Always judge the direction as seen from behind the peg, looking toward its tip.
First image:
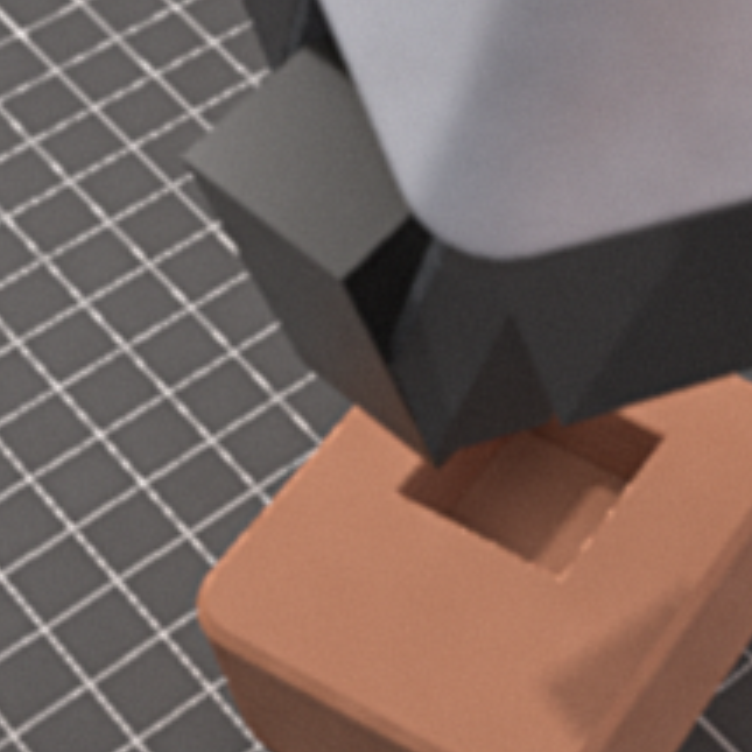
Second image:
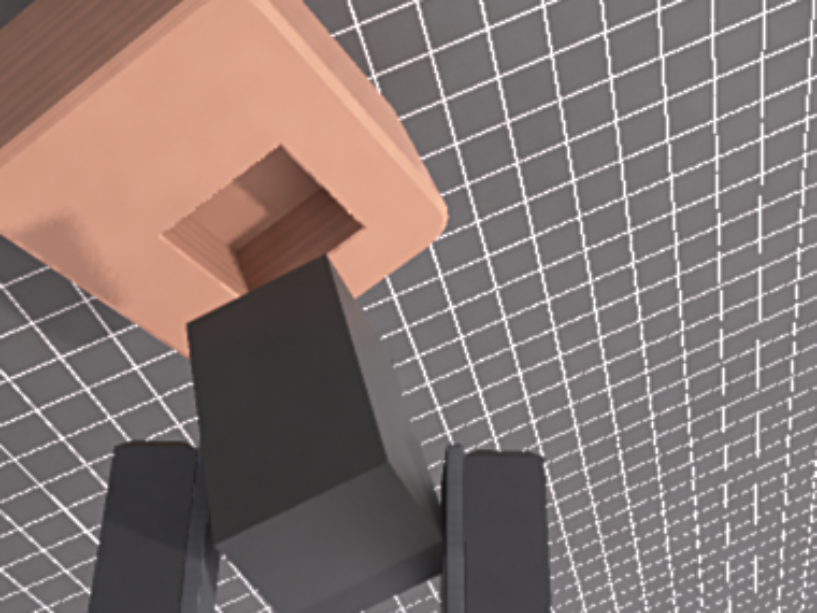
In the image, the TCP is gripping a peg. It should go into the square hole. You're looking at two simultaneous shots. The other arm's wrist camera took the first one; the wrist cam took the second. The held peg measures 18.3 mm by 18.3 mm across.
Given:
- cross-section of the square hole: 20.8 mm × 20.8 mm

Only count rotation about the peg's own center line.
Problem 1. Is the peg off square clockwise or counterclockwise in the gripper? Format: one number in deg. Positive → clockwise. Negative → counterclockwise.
-25.9
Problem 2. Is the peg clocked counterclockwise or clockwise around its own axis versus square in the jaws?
counterclockwise
